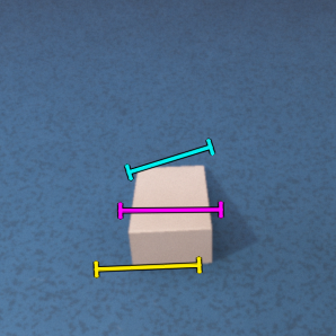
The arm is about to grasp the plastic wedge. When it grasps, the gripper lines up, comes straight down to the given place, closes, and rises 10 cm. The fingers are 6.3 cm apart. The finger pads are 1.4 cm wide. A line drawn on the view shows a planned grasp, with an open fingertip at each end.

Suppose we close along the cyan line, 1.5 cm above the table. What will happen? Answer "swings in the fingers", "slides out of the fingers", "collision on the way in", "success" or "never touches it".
never touches it
